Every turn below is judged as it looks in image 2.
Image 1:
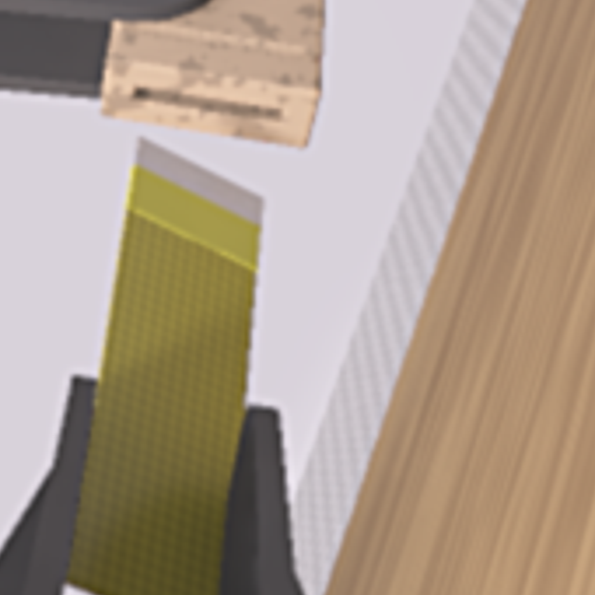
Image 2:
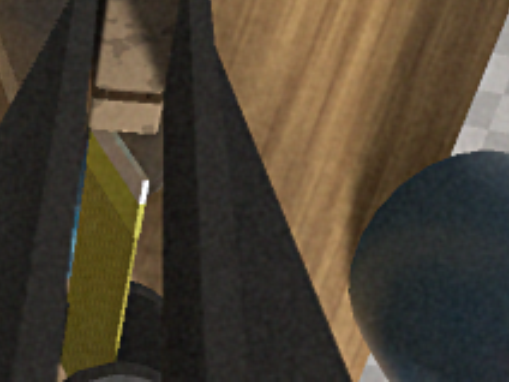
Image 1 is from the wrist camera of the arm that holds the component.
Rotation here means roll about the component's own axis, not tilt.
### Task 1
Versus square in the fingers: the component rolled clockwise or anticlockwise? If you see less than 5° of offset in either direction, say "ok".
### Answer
anticlockwise
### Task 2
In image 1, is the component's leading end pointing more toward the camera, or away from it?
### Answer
away
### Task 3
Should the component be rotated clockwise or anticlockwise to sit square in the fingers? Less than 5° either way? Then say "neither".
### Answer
clockwise
